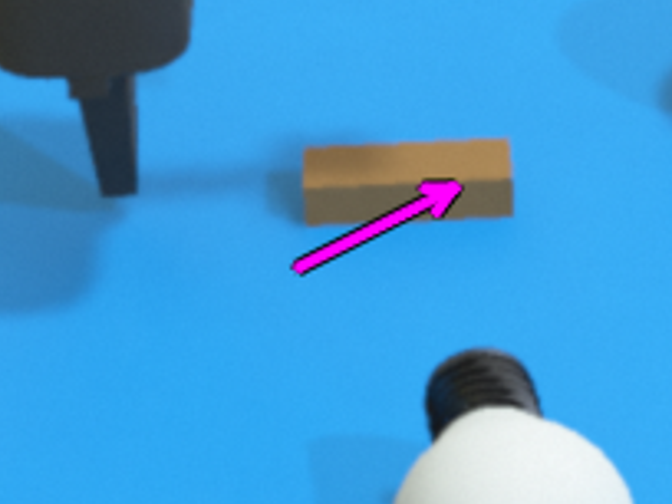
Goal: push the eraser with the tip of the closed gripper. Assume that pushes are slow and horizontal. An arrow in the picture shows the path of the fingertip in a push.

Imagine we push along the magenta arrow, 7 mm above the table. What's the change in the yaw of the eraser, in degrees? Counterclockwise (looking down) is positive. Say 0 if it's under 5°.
16
